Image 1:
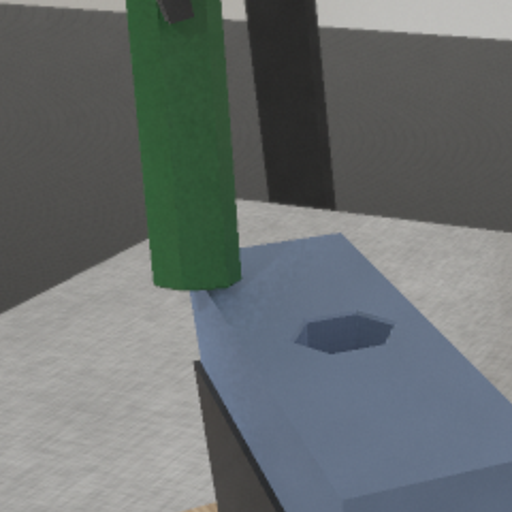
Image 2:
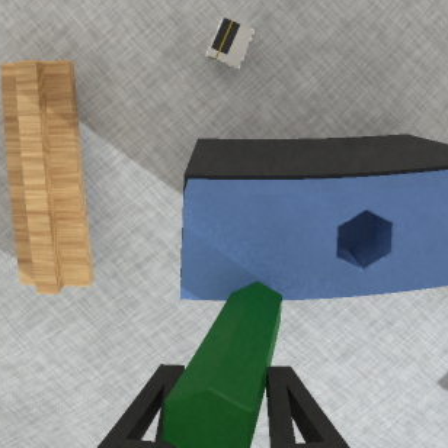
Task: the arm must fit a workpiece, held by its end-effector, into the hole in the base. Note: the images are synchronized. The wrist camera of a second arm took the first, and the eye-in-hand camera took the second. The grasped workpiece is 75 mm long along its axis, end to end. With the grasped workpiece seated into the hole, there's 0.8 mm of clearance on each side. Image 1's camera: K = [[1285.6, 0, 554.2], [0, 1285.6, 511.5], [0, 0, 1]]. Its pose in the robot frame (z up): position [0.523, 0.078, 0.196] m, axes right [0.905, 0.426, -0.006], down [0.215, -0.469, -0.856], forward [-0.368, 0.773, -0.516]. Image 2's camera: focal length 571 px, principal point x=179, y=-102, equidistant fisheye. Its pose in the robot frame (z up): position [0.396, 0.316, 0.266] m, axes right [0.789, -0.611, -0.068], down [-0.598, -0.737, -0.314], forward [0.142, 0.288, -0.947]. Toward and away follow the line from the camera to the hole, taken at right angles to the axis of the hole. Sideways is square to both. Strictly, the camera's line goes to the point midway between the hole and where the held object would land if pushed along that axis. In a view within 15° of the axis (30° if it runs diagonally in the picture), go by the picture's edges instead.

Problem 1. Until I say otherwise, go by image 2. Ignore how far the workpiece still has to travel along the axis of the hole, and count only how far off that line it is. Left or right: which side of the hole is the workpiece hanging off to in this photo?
left

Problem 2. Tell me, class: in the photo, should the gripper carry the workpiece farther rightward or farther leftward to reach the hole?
It should carry it farther rightward.

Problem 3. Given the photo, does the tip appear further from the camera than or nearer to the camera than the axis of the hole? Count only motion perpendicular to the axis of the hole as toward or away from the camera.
Further

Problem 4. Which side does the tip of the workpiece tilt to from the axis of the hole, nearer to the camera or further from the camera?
Further

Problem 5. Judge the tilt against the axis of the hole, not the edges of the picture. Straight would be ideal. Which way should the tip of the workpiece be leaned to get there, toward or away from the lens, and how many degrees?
Toward the lens, 9°

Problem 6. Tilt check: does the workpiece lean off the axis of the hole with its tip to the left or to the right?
Right

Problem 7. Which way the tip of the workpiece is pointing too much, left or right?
It points too much to the right.
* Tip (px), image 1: x=198, y=284
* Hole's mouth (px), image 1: x=343, y=331
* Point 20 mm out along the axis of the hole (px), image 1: x=333, y=221
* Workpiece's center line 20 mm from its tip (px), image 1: x=189, y=175
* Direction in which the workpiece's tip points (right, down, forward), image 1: [-0.01, 0.94, 0.35]
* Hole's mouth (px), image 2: x=365, y=240
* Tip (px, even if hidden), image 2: x=255, y=306
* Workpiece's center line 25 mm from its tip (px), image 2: x=245, y=334
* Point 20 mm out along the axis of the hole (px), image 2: x=384, y=260
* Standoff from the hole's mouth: 2 mm
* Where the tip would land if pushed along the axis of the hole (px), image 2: x=255, y=304
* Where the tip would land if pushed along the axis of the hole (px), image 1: x=199, y=292

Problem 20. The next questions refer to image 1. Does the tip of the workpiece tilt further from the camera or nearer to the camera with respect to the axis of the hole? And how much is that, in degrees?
Nearer, 10 deg

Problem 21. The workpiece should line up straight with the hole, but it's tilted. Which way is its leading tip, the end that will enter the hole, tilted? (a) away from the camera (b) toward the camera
b
